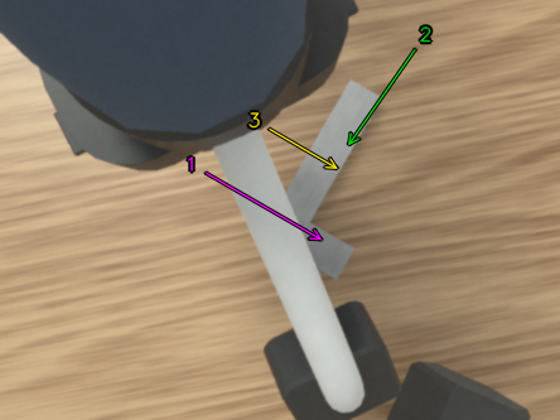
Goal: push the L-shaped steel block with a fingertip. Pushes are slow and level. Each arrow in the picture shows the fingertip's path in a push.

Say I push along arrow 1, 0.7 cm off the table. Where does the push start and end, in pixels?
From [206, 173] to [320, 239]

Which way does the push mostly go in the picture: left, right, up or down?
right

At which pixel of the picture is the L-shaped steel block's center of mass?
[321, 185]

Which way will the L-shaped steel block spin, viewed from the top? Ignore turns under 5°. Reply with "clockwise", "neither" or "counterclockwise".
counterclockwise
